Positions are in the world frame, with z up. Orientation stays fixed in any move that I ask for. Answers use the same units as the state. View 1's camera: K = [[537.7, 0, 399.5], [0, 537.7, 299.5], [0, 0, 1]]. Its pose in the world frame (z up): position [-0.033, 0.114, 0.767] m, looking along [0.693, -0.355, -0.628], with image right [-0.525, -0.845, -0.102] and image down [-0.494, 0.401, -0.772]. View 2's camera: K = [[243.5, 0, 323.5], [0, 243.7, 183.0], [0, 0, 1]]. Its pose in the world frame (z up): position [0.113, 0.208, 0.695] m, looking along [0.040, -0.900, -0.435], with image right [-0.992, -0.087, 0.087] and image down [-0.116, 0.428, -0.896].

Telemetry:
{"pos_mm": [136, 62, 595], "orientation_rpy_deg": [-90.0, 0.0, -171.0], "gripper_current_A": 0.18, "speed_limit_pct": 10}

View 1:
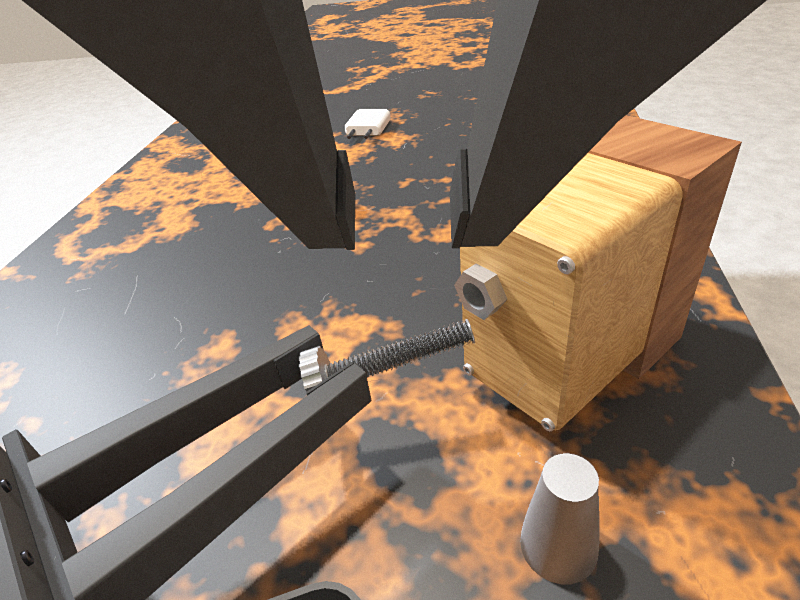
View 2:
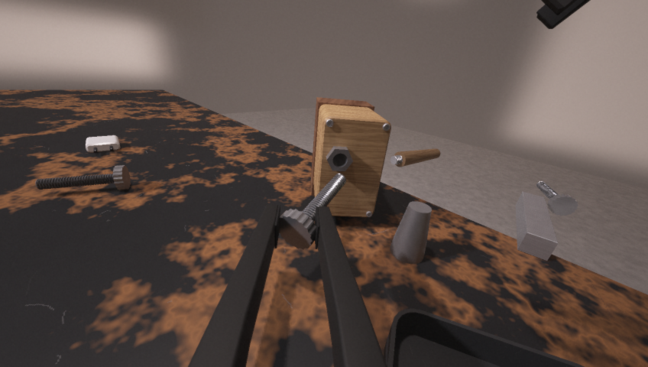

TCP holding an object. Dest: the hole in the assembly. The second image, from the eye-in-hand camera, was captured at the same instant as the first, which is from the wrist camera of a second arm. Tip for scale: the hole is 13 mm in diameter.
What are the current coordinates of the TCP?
[136, 62, 595]
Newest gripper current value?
0.18 A
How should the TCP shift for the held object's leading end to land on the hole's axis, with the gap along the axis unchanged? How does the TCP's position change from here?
[2, 0, 16]
